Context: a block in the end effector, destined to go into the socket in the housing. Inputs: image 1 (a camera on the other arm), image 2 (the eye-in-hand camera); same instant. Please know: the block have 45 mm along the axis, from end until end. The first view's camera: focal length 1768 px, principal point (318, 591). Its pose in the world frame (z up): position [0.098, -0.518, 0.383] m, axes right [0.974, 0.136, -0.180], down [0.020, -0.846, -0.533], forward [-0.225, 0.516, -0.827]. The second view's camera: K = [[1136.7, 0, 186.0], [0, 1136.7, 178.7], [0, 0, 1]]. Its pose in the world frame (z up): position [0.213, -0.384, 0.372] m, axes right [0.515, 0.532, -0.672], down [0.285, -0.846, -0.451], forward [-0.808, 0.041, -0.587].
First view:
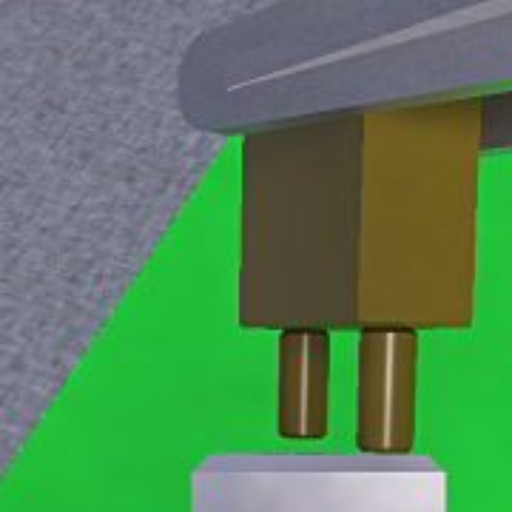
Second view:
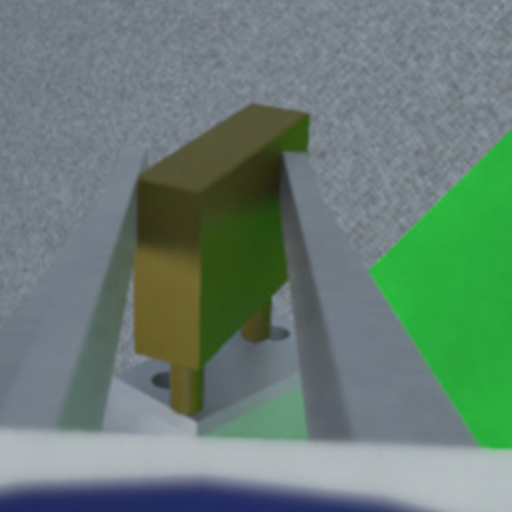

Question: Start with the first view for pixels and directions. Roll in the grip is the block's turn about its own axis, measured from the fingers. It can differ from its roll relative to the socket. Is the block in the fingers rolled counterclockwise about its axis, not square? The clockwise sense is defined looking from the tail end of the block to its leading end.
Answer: No

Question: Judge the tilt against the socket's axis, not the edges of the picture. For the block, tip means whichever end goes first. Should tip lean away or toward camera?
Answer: toward

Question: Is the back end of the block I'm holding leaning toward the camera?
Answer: Yes.

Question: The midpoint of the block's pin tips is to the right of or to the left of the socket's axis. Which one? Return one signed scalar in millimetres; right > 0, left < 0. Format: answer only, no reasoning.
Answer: 5

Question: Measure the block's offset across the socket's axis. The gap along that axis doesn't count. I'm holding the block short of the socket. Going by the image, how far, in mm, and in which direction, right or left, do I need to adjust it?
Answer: 5 mm, left

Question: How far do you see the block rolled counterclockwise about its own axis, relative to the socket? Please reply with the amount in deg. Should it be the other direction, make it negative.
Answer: 18.1

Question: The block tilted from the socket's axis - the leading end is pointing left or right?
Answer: Left

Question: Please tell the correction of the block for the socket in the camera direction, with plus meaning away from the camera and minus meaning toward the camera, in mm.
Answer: +6 mm

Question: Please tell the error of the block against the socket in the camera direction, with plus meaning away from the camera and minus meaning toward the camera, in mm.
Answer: -6 mm
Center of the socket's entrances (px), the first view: (294, 453)
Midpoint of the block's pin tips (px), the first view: (340, 444)
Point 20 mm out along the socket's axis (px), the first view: (294, 277)
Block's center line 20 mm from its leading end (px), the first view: (346, 263)
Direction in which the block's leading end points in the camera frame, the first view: [-0.03, 0.99, 0.13]
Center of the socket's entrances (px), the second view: (223, 355)
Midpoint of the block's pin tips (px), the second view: (223, 370)
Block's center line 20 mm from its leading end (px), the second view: (225, 273)
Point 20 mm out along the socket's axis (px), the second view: (226, 259)
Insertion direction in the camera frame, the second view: [-0.02, 0.95, 0.32]
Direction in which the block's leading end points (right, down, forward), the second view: [-0.01, 0.93, 0.37]
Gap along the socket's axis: 1 mm
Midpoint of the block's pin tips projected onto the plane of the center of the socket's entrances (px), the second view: (222, 374)
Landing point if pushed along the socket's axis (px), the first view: (340, 453)
